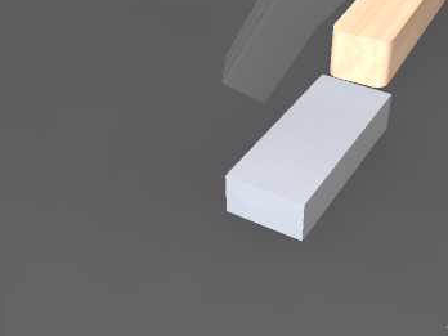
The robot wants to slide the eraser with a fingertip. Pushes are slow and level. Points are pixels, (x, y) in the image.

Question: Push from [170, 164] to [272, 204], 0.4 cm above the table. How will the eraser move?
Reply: It slides, and turns counterclockwise by about 35° (seen from above).
